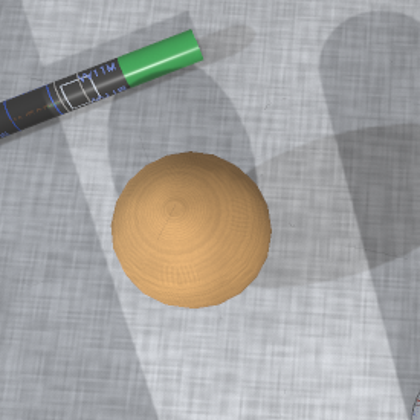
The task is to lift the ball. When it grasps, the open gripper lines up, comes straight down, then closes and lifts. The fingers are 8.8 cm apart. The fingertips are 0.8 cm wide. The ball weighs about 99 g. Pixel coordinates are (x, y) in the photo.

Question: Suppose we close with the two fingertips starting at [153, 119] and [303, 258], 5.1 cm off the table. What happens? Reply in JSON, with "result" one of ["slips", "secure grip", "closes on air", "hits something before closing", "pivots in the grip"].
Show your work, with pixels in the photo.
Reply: Way in: clear.
The fingers overlap it by 1.1 cm from their tips.
They meet a corner or a slope.
That's too steep for friction to hold.
Answer: {"result": "slips"}
